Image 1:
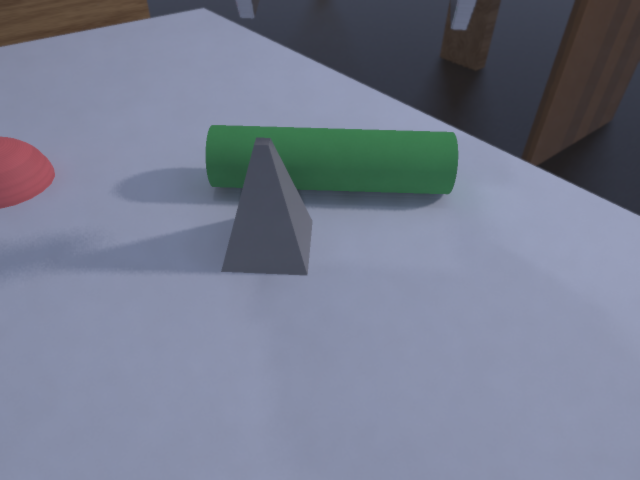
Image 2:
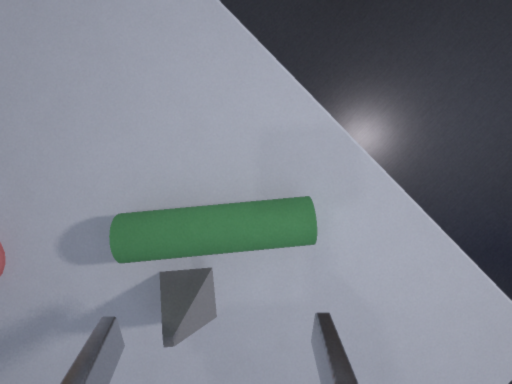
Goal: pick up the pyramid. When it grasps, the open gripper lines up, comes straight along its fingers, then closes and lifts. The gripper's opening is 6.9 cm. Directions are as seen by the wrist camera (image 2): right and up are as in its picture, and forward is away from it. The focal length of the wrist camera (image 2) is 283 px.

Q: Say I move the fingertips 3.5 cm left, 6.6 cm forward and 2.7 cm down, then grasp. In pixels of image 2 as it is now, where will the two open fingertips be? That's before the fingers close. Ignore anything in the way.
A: (114, 322) and (231, 320)

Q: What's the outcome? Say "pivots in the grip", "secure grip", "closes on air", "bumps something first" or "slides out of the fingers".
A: secure grip

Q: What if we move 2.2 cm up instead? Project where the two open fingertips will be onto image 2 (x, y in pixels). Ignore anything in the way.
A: (121, 270) and (312, 267)

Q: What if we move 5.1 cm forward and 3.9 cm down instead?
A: (166, 358) and (294, 354)
